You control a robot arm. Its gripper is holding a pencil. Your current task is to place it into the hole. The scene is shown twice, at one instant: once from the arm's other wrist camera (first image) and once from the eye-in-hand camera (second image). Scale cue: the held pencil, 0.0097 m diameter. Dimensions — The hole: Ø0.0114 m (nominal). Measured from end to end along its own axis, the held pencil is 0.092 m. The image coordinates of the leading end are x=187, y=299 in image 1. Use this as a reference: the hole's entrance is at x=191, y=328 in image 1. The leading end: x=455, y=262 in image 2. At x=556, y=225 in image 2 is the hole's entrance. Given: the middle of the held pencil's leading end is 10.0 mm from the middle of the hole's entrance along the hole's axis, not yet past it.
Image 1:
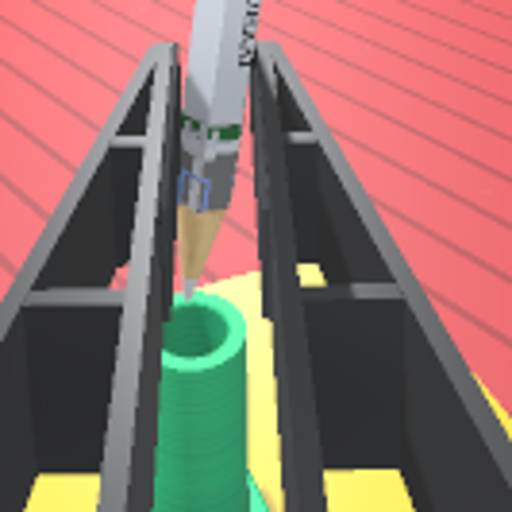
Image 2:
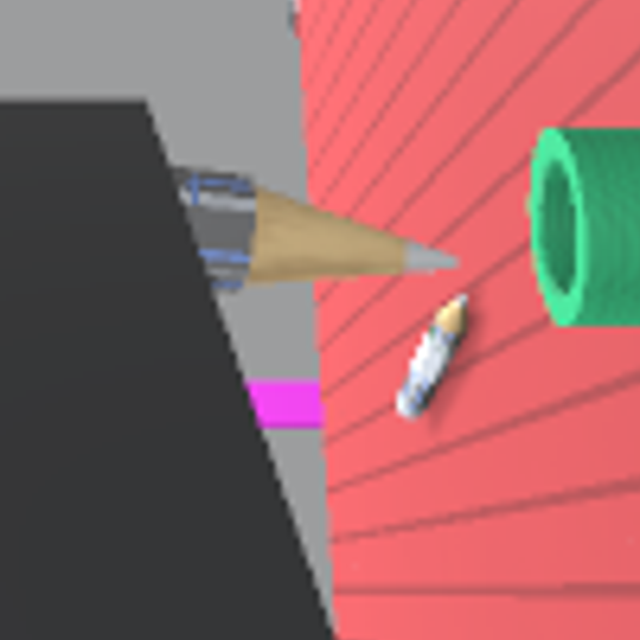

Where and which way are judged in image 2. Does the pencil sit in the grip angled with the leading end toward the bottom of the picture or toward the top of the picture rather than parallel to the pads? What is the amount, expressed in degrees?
Down, 8°
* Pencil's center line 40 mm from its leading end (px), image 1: x=221, y=53
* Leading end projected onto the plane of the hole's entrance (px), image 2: x=574, y=262
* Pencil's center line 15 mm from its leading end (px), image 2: x=280, y=239
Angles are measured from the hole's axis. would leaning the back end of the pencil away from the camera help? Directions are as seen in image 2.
yes
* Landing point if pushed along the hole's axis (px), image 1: x=189, y=356
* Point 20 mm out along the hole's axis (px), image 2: x=327, y=226
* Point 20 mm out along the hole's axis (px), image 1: x=188, y=217
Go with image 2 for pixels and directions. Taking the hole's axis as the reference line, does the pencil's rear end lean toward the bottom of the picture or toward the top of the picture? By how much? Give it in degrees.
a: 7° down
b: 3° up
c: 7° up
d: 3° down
c
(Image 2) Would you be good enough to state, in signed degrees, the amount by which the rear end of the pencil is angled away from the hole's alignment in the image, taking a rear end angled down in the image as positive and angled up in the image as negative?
-7°
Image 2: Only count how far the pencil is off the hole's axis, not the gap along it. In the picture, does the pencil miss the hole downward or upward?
It misses downward in the picture.
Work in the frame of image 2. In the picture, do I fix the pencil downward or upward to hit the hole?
Fix it upward in the picture.
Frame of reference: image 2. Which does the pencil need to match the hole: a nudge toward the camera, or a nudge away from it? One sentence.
It needs a nudge away from the camera.
